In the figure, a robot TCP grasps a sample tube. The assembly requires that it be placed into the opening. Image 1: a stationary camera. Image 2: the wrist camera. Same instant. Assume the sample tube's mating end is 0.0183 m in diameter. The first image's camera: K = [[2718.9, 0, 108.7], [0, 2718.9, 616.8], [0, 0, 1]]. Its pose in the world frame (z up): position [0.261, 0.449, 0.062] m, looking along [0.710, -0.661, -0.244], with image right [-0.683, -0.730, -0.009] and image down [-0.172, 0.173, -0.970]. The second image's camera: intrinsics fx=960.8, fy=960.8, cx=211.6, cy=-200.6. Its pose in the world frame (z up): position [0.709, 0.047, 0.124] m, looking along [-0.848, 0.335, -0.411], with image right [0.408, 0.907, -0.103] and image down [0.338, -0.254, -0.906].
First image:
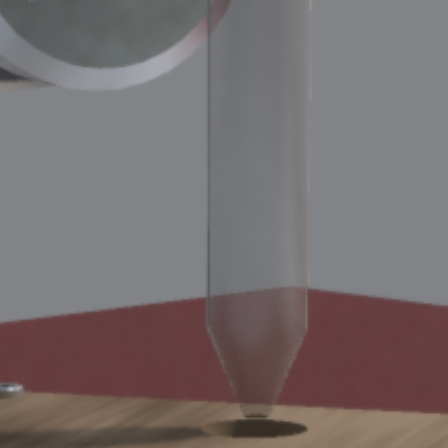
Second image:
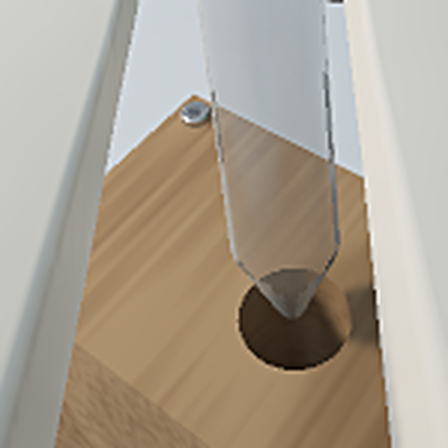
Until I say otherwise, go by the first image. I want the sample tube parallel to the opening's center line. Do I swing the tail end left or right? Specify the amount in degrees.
0.1° left
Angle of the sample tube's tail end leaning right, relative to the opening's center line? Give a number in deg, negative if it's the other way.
0.1
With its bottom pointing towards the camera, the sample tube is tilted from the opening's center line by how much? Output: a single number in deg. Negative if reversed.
0.0
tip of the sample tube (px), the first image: [256, 416]
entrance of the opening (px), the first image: [254, 428]
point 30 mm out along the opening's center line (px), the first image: [255, 265]
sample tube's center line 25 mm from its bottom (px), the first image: [257, 280]
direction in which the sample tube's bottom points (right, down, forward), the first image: [0.01, 0.97, 0.24]
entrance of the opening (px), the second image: [294, 316]
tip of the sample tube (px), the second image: [291, 306]
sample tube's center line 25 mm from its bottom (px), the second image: [280, 200]
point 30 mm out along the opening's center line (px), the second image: [281, 188]
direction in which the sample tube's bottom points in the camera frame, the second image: [0.10, 0.91, 0.41]
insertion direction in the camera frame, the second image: [0.10, 0.91, 0.41]
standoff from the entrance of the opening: 0.2 cm
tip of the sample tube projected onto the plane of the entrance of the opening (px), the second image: [292, 315]
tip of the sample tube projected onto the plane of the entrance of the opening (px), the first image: [256, 428]
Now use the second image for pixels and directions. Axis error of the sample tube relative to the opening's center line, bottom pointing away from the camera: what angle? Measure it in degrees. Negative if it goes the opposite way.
0.0
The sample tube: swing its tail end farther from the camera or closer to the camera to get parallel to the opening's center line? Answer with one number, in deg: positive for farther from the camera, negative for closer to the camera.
0.0
